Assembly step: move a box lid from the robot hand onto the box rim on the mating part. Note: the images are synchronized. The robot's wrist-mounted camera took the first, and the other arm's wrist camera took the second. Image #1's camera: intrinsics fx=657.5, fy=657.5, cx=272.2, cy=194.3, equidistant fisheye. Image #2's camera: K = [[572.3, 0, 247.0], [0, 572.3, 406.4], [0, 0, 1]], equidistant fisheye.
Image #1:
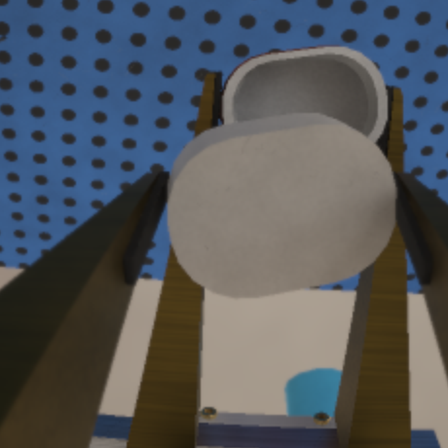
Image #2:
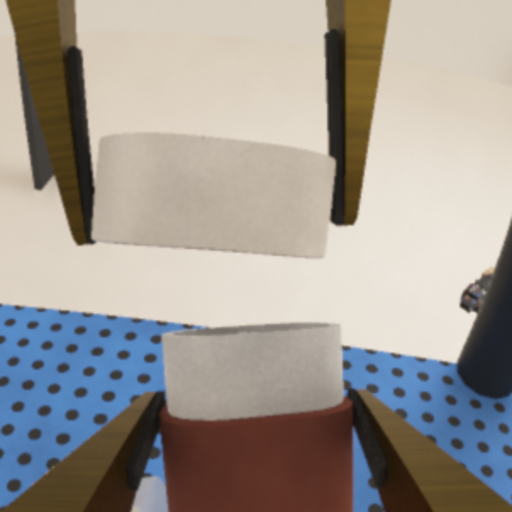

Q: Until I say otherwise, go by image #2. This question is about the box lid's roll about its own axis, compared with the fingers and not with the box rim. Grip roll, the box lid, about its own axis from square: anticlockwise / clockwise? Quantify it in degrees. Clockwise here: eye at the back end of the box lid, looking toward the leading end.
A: Anticlockwise, 8°

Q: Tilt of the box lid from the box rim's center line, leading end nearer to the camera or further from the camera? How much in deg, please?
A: Further, 7°

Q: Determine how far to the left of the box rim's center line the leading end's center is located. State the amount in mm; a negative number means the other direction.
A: +6.4

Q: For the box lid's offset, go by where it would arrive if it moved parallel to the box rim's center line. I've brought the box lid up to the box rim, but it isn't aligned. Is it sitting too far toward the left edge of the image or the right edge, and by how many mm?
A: The left edge, 6.4 mm

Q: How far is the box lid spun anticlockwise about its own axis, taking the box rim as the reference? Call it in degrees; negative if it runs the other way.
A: +1

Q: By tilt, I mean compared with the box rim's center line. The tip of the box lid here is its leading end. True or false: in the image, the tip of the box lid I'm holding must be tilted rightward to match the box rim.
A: True

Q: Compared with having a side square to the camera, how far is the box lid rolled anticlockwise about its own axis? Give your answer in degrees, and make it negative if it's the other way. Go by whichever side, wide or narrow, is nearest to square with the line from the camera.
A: +8

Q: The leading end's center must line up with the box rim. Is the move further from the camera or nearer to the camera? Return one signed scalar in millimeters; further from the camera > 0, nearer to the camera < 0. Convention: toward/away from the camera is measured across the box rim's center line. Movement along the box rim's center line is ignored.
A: +15.1

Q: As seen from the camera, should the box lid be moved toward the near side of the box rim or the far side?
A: far

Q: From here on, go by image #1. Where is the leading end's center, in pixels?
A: (271, 190)

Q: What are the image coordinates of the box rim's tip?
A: (305, 106)

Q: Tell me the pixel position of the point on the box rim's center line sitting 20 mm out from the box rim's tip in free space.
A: (312, 105)

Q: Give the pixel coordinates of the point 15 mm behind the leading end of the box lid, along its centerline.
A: (285, 213)

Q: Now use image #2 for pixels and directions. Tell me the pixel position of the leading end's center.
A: (208, 246)

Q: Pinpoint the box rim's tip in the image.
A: (251, 328)

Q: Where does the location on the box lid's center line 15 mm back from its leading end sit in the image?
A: (217, 151)

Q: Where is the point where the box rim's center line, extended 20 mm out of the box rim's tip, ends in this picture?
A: (245, 219)

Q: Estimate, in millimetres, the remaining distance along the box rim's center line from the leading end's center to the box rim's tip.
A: 14.3 mm

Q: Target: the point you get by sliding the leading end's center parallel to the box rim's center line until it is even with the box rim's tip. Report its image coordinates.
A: (214, 337)

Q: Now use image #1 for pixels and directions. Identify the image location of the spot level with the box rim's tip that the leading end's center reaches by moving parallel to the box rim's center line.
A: (270, 182)
